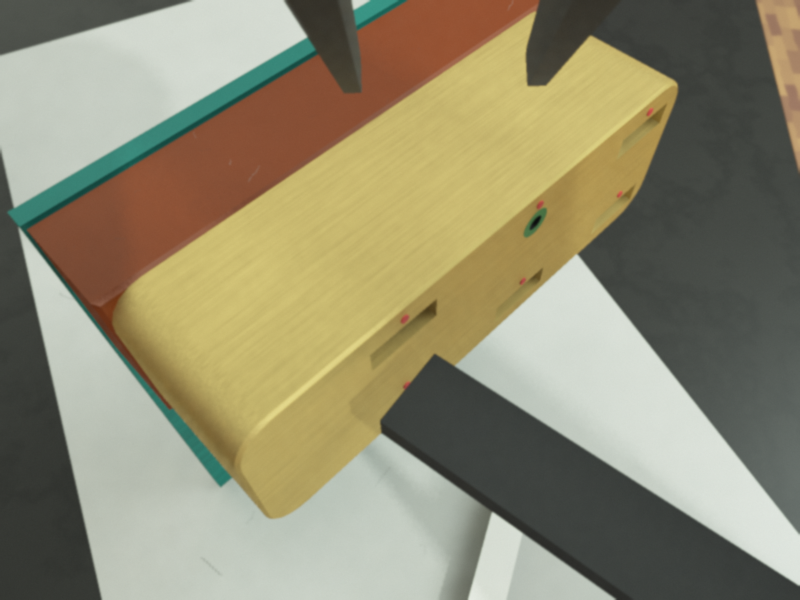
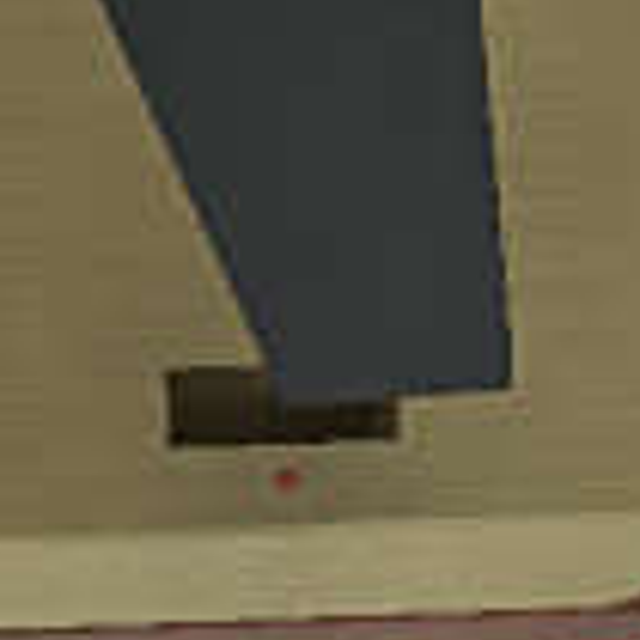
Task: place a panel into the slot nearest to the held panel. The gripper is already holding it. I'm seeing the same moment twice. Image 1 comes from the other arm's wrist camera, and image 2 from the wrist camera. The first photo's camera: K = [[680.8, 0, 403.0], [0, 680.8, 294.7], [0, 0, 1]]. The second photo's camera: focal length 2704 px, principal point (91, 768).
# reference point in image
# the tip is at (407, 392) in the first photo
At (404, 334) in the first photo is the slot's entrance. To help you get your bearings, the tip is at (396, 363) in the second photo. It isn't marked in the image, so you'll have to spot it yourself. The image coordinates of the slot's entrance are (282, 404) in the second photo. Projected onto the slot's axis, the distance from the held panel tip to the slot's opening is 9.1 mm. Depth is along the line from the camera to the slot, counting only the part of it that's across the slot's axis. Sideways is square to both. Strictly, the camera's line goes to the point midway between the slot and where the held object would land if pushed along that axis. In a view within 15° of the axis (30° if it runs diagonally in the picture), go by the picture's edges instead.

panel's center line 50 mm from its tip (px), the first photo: (654, 558)
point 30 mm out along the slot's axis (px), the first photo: (521, 437)
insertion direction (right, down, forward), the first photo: [-0.70, -0.59, 0.40]
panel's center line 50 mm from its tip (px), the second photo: (339, 143)
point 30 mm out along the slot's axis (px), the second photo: (304, 295)
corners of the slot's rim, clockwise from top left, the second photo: (165, 368), (395, 358), (399, 440), (168, 449)
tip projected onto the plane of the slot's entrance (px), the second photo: (385, 393)
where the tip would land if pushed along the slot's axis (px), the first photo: (374, 361)
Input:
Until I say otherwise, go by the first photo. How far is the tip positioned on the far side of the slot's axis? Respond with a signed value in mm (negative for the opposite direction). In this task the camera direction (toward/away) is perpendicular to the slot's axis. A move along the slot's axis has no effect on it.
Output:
-2.2
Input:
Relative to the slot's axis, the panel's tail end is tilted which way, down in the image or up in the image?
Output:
up
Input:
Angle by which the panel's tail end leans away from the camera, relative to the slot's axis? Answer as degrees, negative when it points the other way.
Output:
3
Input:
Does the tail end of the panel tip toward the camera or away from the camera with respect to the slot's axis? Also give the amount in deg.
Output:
away, 3°
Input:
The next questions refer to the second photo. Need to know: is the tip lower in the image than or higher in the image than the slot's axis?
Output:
higher
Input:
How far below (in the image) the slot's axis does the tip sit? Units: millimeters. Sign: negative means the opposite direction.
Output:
-0.8
